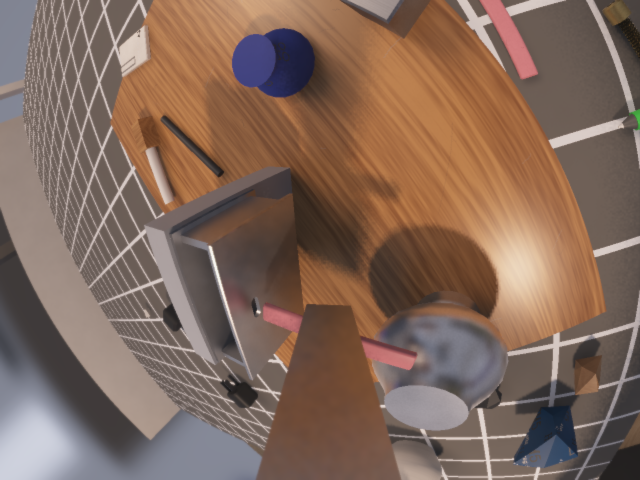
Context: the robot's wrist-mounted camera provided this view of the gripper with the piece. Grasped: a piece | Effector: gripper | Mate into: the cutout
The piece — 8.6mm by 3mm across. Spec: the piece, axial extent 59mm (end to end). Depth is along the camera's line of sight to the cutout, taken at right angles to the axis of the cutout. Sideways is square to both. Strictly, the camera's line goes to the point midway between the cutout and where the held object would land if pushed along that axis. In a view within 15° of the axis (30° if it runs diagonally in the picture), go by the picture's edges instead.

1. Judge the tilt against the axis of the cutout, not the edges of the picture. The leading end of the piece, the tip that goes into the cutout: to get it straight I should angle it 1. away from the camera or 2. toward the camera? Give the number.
1
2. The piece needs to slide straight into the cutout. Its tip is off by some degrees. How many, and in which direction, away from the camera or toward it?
10 degrees, toward the camera.
